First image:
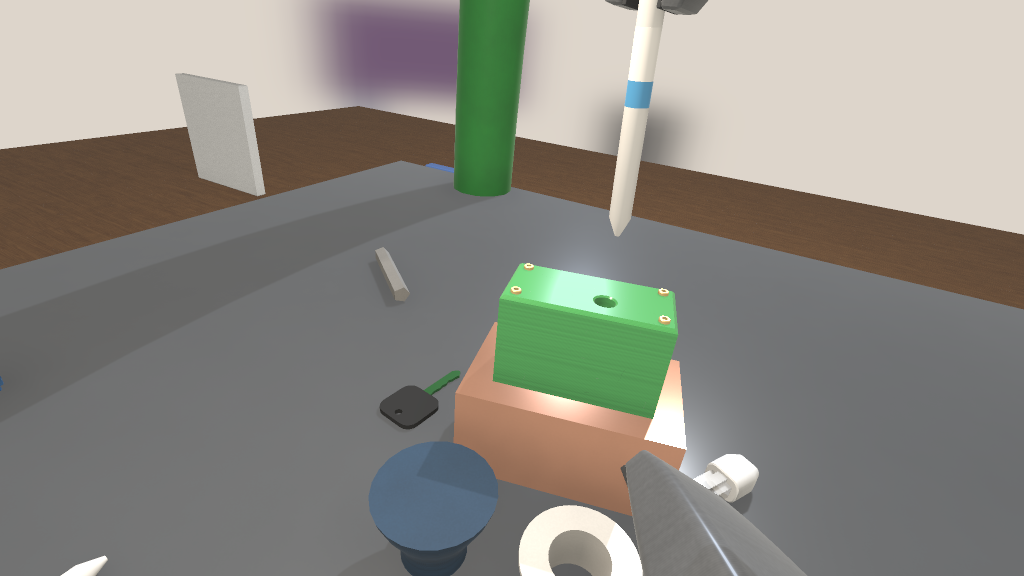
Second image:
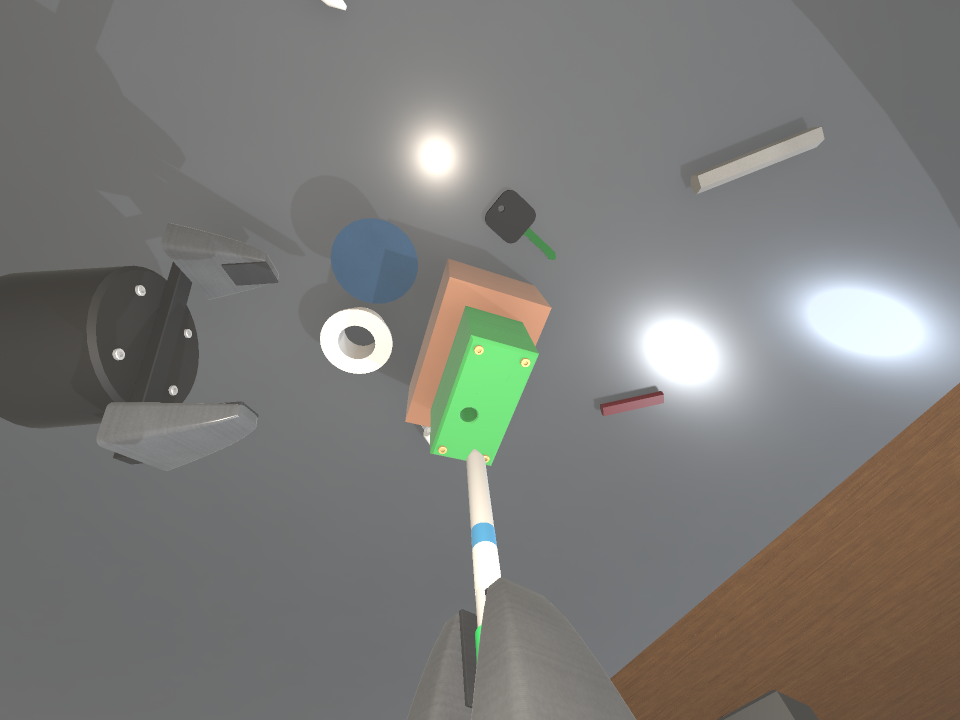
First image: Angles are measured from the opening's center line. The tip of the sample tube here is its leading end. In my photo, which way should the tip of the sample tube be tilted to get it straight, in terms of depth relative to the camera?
Toward the camera
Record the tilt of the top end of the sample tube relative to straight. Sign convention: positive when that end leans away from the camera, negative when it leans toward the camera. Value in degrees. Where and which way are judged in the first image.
-2°
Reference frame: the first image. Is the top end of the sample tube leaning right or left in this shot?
Left.
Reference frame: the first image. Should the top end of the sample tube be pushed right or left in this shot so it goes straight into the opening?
Right.
